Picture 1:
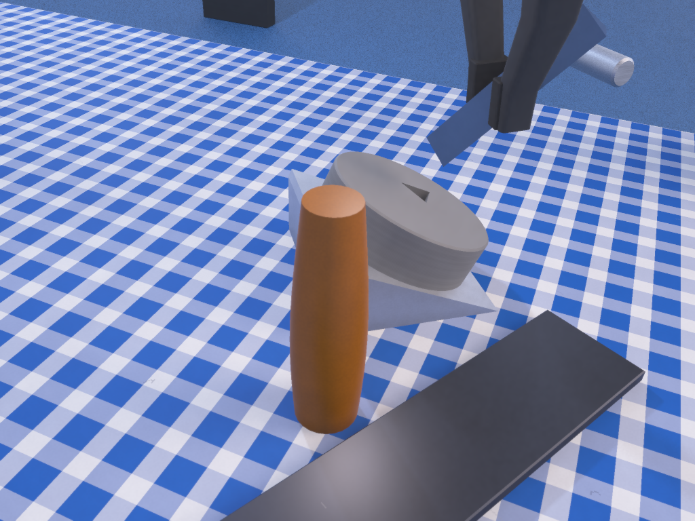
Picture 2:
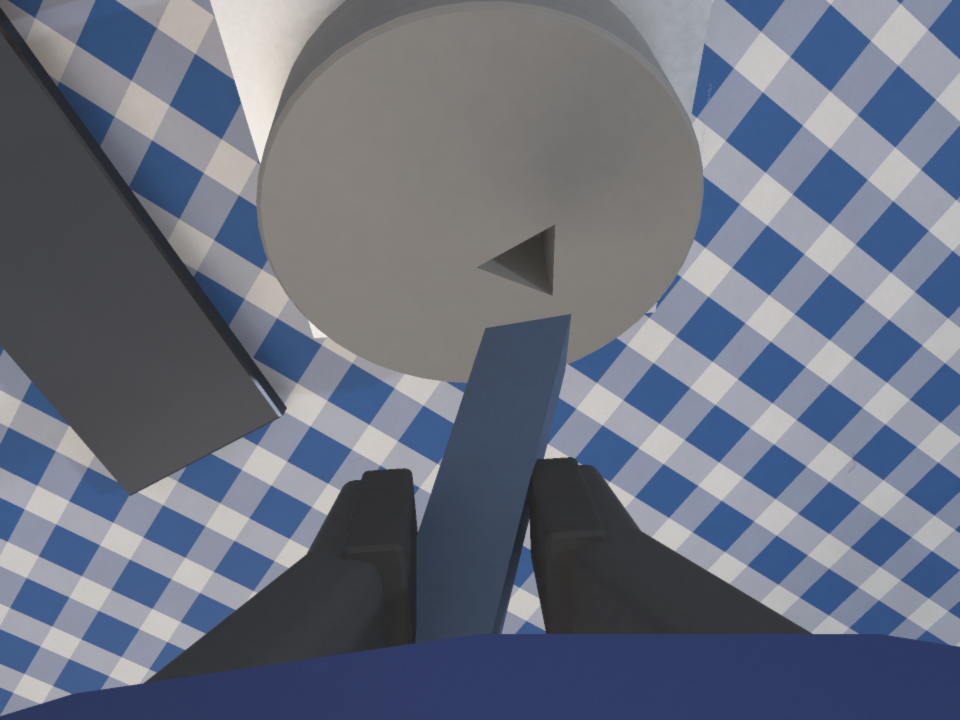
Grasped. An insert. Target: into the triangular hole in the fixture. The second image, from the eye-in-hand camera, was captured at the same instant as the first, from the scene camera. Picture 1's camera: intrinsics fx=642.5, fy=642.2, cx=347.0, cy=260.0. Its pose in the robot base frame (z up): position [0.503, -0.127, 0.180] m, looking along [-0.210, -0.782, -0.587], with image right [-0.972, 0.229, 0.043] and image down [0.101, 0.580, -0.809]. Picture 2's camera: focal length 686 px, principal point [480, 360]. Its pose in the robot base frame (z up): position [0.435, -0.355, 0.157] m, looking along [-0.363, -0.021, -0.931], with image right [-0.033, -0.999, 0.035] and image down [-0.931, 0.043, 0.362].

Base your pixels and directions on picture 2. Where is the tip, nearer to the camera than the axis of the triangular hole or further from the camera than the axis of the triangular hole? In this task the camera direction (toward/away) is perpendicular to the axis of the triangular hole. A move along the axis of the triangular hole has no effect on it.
nearer
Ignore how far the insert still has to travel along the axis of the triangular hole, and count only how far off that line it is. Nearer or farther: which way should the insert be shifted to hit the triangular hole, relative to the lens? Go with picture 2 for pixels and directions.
Farther
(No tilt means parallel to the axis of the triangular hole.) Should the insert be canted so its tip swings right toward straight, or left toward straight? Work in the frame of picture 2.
Left
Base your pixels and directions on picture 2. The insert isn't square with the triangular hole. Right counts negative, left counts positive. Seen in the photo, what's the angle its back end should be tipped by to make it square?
-20.5°
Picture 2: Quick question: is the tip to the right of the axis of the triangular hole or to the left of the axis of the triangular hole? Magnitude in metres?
left, 0.0002 m
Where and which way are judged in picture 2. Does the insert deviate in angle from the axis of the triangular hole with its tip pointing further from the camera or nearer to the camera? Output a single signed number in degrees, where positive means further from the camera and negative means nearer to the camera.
-7.9
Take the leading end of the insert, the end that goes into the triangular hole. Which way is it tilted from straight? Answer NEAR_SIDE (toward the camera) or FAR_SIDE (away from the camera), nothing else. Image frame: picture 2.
NEAR_SIDE
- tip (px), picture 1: [440, 152]
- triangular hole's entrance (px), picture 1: [419, 192]
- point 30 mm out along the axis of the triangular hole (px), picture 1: [452, 135]
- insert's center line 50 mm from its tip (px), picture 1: [531, 77]
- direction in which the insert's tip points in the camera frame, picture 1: [-0.64, 0.50, 0.58]
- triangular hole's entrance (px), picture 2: [528, 263]
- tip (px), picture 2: [540, 338]
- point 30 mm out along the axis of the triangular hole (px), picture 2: [549, 385]
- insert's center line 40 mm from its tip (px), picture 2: [473, 583]
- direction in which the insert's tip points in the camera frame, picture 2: [0.26, -0.81, 0.52]
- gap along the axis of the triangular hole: 0.0209 m
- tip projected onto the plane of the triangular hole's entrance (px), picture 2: [526, 258]
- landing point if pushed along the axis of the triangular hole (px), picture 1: [417, 192]
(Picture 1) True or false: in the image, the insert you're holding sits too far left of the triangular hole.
True
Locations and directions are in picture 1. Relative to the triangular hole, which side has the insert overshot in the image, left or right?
Left
